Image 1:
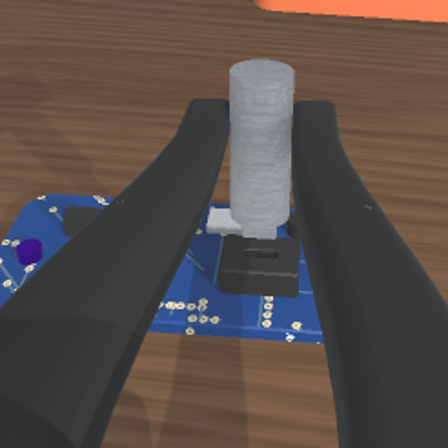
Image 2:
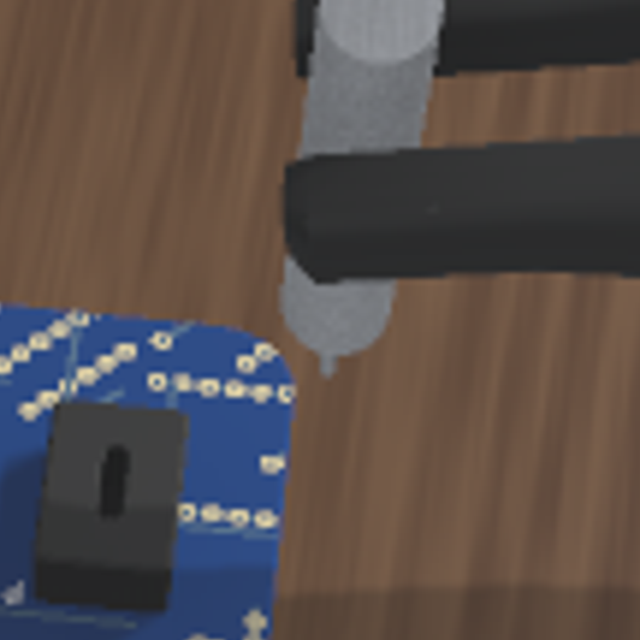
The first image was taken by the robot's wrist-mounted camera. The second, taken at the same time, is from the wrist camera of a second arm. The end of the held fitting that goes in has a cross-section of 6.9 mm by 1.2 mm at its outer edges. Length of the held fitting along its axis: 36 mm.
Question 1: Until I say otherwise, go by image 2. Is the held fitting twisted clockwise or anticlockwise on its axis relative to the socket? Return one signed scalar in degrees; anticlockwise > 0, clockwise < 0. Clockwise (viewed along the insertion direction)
0

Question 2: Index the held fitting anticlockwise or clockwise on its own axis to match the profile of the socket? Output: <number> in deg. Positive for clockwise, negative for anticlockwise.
0

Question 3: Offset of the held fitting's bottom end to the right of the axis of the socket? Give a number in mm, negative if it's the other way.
16.9

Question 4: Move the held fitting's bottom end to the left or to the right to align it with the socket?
Left
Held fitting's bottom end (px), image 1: (259, 236)
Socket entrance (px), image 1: (260, 253)
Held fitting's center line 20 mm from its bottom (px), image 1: (260, 149)
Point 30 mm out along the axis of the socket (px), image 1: (262, 140)
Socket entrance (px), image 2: (112, 481)
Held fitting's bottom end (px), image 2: (329, 345)
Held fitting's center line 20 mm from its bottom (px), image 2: (356, 169)
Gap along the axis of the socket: 19.5 mm
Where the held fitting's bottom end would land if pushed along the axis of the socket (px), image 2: (307, 493)
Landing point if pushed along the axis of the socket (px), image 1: (258, 311)

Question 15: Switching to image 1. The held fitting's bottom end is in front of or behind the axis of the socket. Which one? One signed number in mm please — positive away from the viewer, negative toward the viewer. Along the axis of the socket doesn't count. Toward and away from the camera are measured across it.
-16.9

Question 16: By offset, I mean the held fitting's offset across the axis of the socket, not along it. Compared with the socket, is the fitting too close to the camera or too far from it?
Too close
